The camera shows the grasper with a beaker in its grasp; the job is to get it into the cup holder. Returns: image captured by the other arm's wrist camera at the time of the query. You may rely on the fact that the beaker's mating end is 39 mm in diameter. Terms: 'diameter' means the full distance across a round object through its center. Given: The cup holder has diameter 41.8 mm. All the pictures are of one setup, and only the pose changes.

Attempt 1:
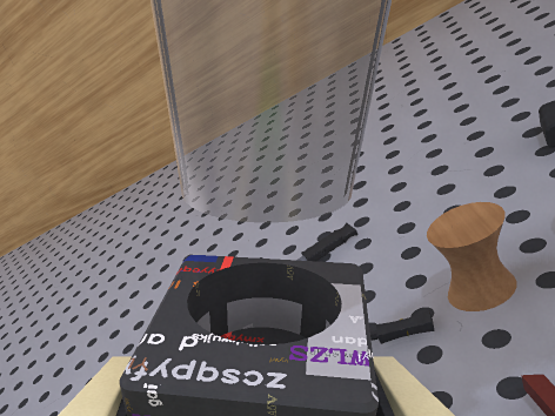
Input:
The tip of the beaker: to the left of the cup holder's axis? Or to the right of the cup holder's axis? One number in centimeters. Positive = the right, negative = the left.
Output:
0.00

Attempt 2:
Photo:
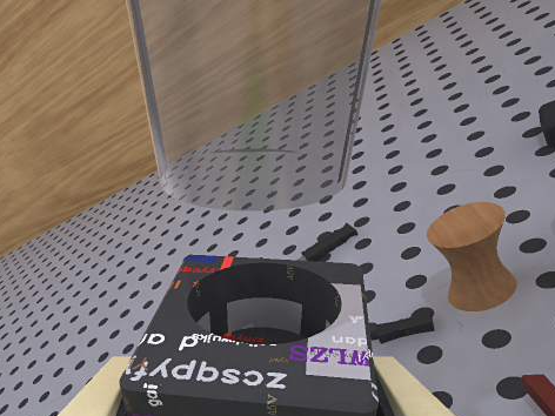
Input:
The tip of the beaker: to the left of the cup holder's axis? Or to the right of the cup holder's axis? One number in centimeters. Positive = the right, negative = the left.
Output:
-0.30

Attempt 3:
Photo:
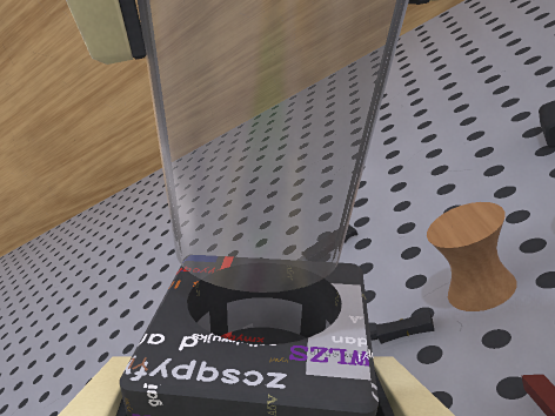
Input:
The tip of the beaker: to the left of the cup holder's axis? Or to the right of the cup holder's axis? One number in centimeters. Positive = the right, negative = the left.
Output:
-0.19

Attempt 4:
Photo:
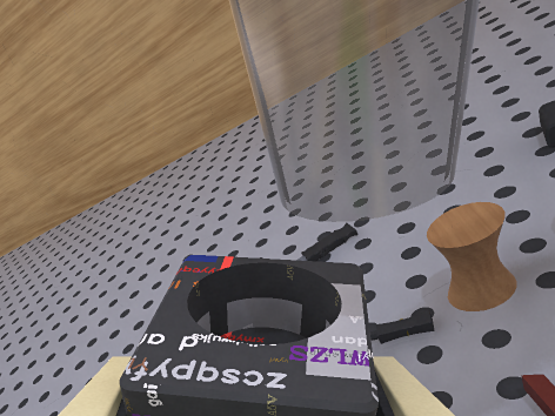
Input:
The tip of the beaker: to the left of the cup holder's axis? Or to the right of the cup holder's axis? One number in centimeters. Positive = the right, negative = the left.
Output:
+2.21
